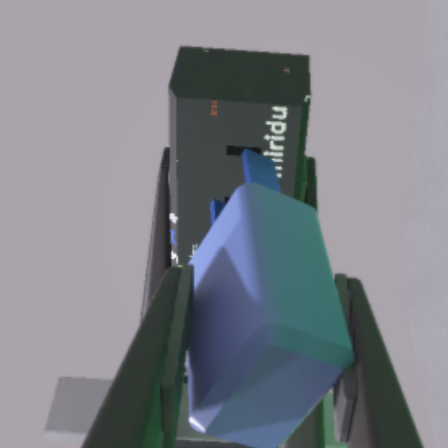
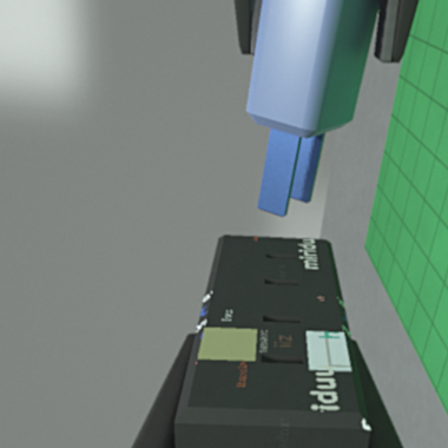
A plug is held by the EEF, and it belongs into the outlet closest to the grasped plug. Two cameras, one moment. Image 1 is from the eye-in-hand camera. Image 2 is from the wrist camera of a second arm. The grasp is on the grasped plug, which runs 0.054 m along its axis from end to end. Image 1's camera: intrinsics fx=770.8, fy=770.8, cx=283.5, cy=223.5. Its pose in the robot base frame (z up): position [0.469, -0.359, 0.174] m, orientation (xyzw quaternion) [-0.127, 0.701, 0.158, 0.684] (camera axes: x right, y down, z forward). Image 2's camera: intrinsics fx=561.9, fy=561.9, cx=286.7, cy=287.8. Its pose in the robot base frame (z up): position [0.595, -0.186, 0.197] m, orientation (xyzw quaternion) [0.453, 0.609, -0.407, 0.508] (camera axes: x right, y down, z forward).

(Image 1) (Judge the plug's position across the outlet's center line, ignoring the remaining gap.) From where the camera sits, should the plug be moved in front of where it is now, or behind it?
behind

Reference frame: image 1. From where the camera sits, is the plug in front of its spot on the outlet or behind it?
in front

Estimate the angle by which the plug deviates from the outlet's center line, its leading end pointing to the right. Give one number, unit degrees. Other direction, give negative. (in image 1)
-7.4

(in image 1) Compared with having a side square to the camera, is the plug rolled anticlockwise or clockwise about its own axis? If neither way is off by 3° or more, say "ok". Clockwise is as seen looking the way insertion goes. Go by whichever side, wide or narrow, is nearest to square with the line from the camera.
clockwise

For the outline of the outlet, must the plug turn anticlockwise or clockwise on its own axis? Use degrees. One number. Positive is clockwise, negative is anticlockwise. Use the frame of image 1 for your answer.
-26.7

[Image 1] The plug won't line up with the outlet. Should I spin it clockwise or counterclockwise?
Spin it 26.7° counterclockwise.

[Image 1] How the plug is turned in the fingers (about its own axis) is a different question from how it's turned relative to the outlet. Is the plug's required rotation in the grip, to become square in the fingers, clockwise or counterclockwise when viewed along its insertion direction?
Counterclockwise

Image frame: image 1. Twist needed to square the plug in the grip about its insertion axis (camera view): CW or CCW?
CCW
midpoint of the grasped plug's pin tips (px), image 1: (241, 181)
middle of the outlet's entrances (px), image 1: (242, 177)
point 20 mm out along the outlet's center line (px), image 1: (236, 234)
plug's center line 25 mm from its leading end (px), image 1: (253, 264)
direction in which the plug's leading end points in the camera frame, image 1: [-0.12, -0.60, 0.79]
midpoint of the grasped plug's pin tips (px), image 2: (284, 205)
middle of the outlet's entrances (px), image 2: (281, 268)
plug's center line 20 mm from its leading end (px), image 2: (302, 113)
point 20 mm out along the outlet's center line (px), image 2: (286, 179)
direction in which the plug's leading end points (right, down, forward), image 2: [-0.18, 0.87, 0.46]
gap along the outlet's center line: 12 mm
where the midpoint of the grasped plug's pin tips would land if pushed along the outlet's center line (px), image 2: (282, 255)
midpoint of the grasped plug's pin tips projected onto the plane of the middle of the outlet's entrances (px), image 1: (244, 149)
